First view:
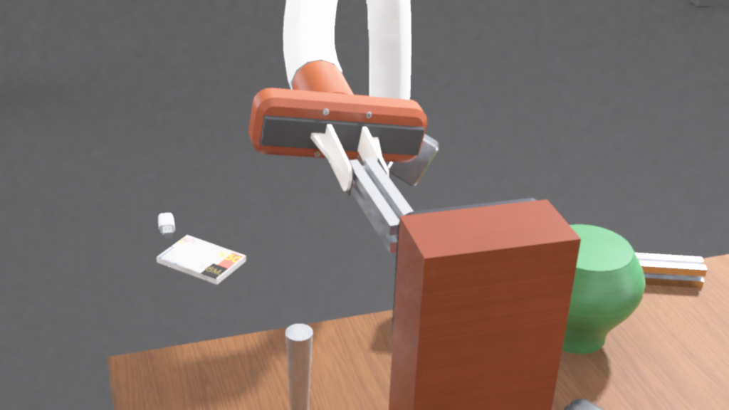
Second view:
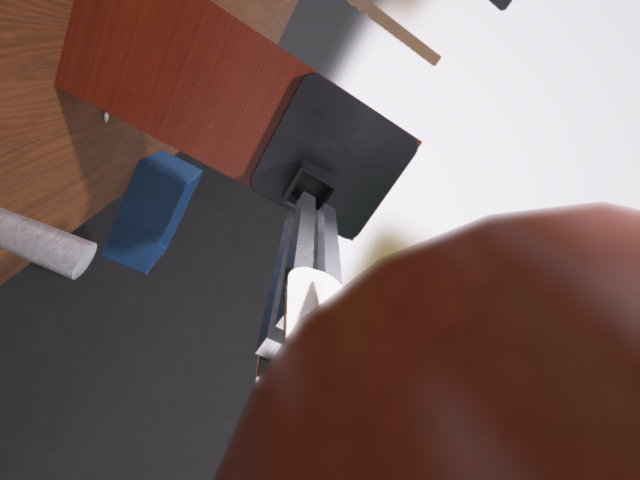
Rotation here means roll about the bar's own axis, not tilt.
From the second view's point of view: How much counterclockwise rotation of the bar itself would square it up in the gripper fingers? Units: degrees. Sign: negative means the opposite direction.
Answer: 11

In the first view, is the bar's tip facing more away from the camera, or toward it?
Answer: Toward

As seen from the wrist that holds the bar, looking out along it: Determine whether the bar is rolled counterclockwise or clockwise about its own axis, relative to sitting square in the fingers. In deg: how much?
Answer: Clockwise, 11°

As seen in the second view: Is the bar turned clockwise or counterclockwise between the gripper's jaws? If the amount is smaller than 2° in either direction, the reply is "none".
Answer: Clockwise
